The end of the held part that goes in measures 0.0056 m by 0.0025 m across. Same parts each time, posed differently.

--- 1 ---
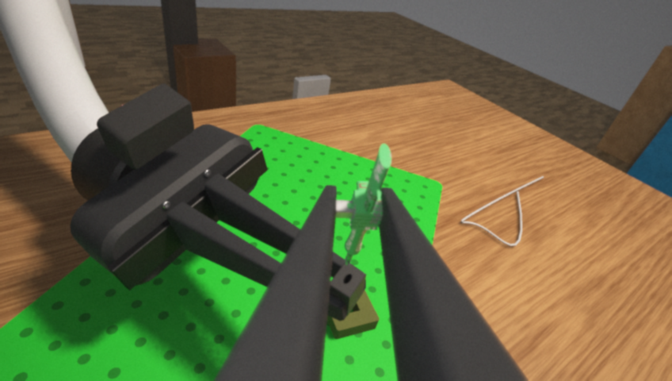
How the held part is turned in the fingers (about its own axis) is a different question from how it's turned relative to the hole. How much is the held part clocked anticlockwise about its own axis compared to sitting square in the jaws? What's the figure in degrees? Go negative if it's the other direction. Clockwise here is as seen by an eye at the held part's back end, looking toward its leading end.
4

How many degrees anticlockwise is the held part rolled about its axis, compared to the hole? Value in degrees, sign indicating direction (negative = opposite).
36

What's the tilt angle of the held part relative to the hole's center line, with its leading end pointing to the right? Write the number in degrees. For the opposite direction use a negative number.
-6

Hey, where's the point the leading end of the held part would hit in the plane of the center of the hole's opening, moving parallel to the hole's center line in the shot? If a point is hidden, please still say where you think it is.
(345, 279)

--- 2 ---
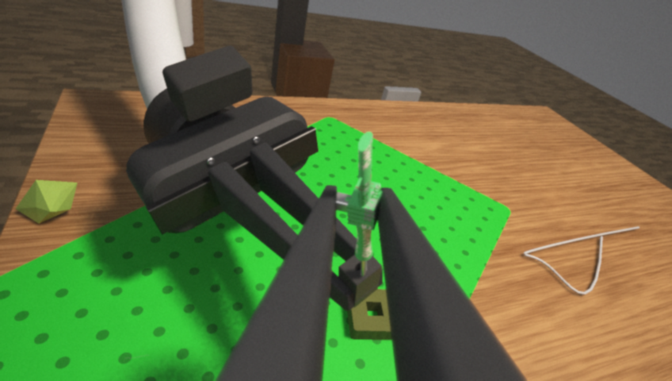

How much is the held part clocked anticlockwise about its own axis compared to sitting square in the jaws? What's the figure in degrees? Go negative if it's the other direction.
-17

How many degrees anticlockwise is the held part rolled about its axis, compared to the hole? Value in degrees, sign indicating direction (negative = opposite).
31

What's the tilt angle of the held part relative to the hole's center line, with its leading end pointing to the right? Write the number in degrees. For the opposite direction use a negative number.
3

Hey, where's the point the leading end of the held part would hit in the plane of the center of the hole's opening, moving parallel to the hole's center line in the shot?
(363, 273)
